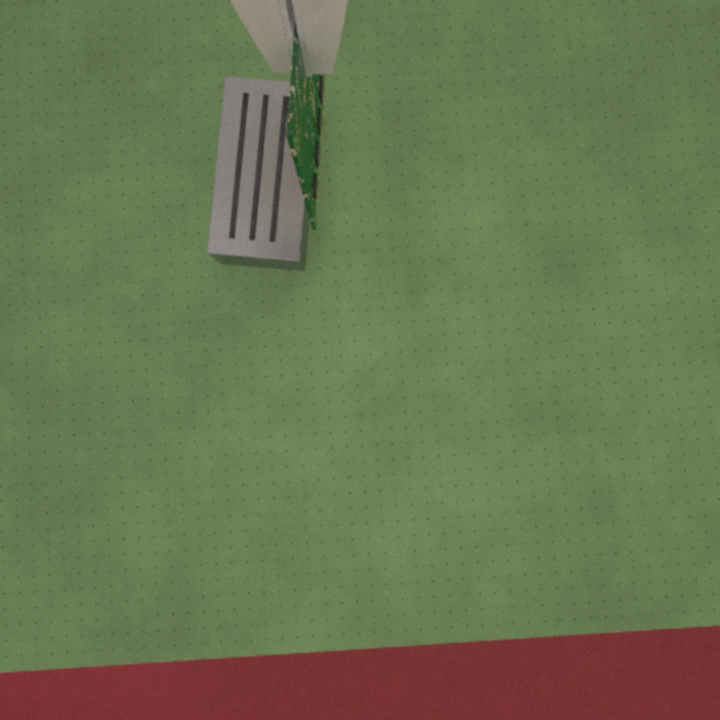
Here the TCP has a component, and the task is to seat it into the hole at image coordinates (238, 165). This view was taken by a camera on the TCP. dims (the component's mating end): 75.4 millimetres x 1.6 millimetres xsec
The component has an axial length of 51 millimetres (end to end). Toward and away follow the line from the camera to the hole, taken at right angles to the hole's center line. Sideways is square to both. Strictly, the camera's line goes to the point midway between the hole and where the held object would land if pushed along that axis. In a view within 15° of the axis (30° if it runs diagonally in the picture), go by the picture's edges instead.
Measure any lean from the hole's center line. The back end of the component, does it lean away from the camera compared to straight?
Yes
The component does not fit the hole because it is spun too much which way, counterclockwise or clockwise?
counterclockwise
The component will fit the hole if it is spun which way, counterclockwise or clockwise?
clockwise
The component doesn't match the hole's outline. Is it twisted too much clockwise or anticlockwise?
anticlockwise
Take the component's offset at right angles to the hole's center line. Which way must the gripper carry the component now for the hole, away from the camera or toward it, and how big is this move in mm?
Away from the camera, 25.2 mm.
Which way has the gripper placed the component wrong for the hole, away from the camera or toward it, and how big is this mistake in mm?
Toward the camera, 25.2 mm.
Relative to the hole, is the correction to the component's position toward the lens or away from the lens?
Away from the lens
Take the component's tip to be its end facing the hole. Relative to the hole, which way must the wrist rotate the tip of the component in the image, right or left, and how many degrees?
Right, 2 degrees
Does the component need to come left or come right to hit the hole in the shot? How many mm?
Left, 38.2 mm
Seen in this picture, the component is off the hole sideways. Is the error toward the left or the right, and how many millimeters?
Toward the right, 38.2 mm
